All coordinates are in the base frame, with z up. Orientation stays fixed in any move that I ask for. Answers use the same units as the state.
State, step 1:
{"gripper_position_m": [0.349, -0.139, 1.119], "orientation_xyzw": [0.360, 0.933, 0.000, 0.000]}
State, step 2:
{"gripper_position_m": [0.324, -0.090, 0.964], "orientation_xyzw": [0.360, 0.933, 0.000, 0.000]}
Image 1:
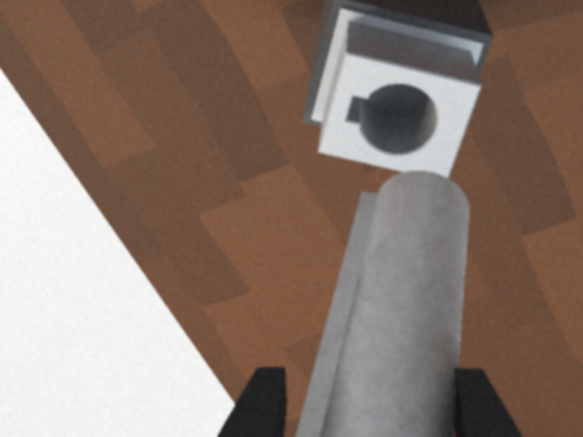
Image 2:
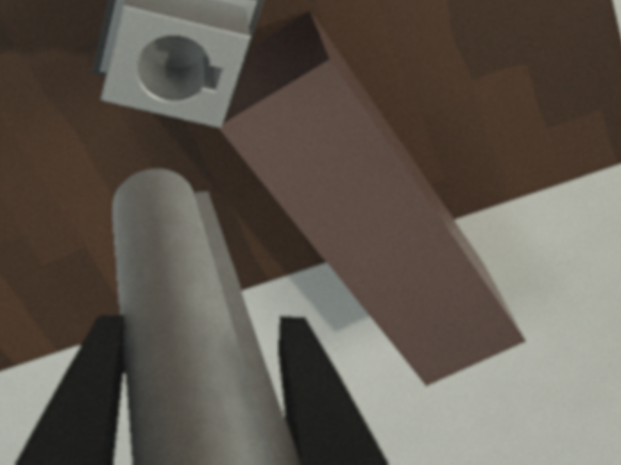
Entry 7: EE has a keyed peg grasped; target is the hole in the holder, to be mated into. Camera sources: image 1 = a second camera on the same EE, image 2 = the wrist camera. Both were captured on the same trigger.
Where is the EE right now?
[0.324, -0.090, 0.964]
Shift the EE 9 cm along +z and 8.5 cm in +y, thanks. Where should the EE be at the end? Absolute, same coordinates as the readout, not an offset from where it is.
[0.324, -0.005, 1.054]
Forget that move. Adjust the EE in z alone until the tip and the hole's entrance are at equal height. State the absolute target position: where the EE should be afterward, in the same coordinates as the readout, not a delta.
[0.324, -0.090, 0.928]
